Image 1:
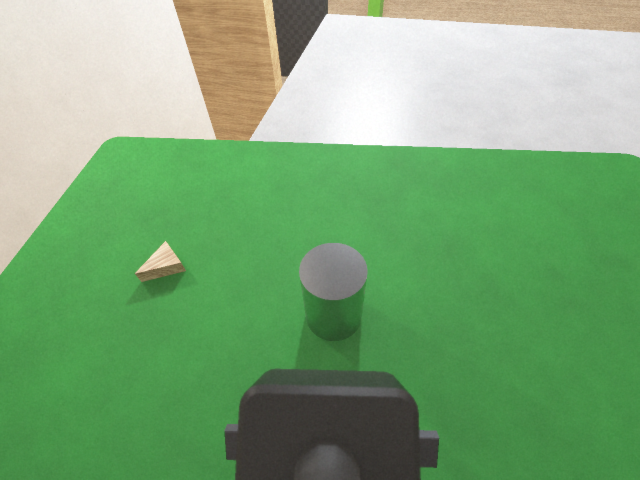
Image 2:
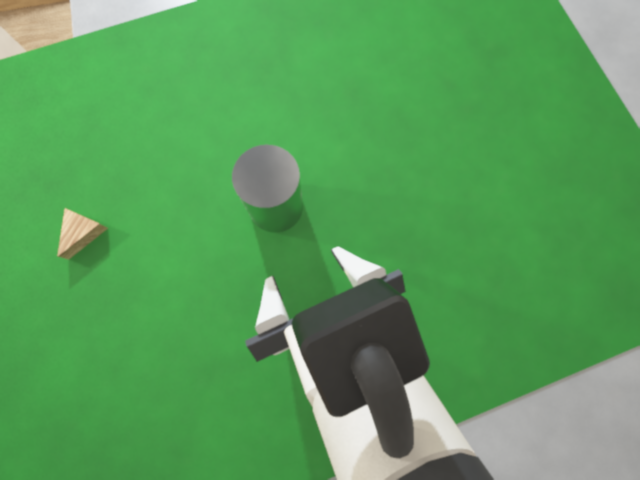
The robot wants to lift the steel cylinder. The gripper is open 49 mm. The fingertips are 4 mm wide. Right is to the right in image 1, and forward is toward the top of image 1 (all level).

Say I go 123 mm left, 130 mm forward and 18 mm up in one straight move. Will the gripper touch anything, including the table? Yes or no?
Yes
